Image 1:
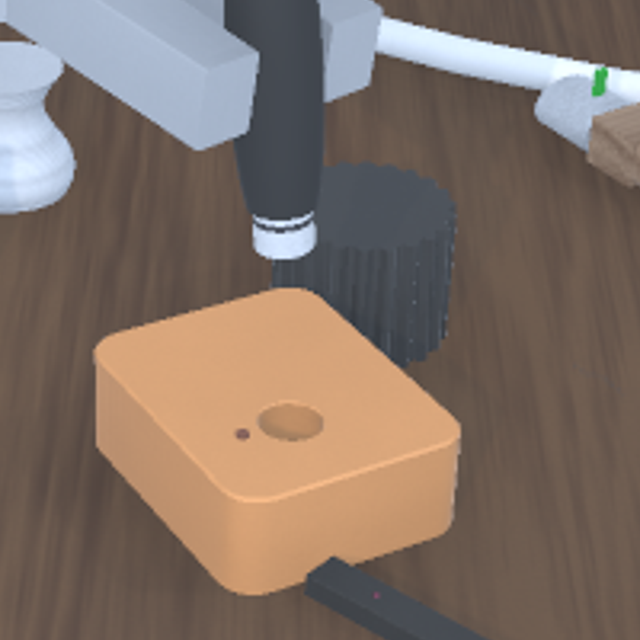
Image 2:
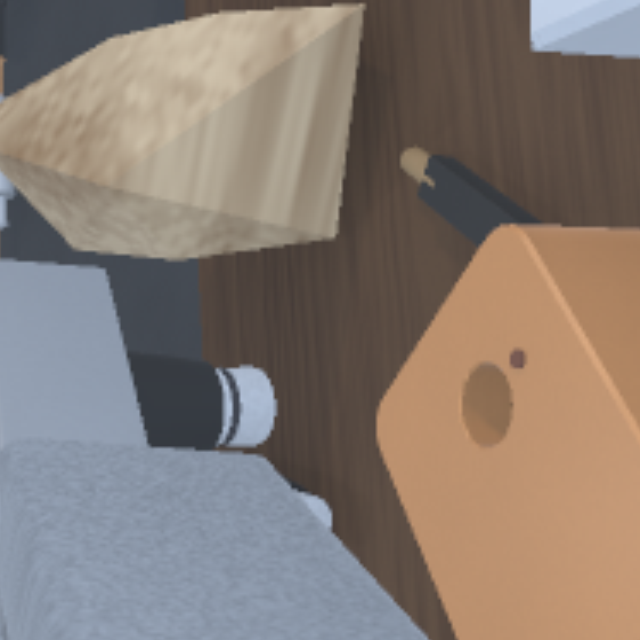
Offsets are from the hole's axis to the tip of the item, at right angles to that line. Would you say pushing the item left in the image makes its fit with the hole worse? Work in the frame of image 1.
Yes

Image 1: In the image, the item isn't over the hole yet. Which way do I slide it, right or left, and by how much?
Right, 1.9 mm

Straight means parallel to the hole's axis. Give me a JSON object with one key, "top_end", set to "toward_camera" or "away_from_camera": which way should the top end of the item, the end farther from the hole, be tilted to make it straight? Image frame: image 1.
{"top_end": "toward_camera"}

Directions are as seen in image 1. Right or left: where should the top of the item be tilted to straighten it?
right

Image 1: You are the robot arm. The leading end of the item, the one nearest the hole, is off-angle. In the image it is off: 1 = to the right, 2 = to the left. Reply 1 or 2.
1

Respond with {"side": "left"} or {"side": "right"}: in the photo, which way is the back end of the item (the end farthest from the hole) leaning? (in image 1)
{"side": "left"}
